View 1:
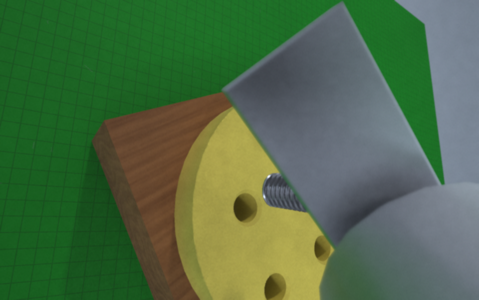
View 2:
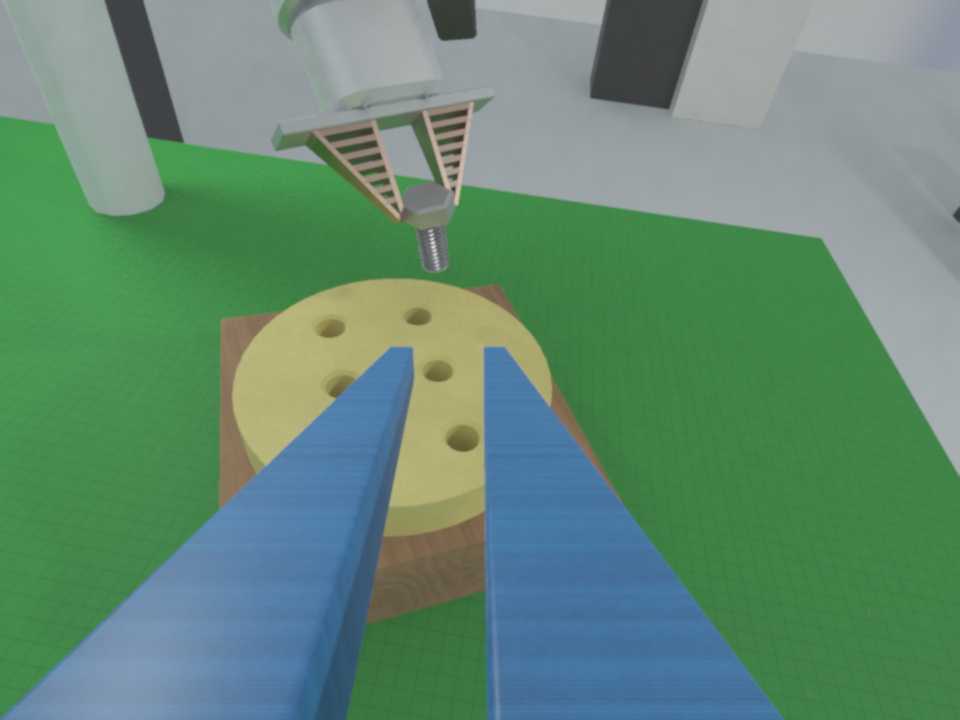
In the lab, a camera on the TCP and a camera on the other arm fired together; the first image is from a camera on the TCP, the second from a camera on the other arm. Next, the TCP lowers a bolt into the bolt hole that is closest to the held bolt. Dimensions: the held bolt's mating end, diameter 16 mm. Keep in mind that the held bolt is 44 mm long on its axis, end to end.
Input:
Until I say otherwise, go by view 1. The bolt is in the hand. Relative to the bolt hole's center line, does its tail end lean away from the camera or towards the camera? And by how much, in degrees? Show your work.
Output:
If it were straight, the bolt would be seen about 41° from end-on
It's seen about 48° from end-on
Its tail end leans 48 - 41 = 7° away from the camera, so its tip points towards the camera
=> Away, 7°
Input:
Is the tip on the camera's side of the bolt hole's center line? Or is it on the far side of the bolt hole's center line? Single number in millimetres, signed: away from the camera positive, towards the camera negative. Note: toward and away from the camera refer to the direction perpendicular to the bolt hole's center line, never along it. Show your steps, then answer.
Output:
View 1: tip at [273, 189], bolt hole at [247, 207]
View 2: tip at [435, 264], bolt hole at [417, 313]
Let g be the gap along the axis, d the offset away from view 1's camera, and s the offset downward in view 1
s ≈ -8.7 mm
In view 1 it looks 11.8 mm out along the axis: 0.58 g + 0.81 d + 0.04 s = 11.8
In view 2 it looks 28.0 mm out along the axis: 0.77 g - 0.63 d + 0.09 s = 28.0
Solving: g = 31.3 mm, d = -7.4 mm
=> -7.4
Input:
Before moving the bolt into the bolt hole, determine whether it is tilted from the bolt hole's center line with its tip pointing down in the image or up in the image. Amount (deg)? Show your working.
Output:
Tip at [273, 189]
10 mm back along its center line: [290, 191]
If it were straight, that would be at [288, 188]
The difference has a component of 3.0 px down in the image
At about 2.34 px/mm, that's 3.0 / 2.34 = 1.3 mm
Its tail end leans asin(1.3 / 10) = 7° that way, so its tip points up in the image
=> Up, 7°
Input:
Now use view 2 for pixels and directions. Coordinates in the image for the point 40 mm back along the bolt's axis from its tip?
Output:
[426, 202]
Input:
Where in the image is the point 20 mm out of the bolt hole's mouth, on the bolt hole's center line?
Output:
[417, 286]
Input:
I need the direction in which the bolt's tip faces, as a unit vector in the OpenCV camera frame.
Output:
[0.05, 0.65, 0.76]
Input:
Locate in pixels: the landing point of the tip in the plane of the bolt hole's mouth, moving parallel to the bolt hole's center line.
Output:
[434, 307]
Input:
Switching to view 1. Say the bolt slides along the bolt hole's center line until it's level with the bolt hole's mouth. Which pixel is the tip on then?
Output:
[236, 192]
